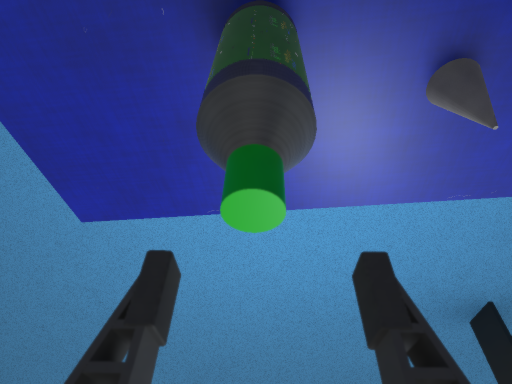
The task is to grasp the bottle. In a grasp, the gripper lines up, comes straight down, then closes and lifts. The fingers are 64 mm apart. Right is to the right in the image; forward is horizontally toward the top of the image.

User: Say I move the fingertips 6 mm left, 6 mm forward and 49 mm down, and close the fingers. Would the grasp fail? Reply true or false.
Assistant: false

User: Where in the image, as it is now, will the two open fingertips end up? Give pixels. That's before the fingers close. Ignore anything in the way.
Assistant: (184, 163) and (323, 162)

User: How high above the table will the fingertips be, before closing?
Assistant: 175 mm
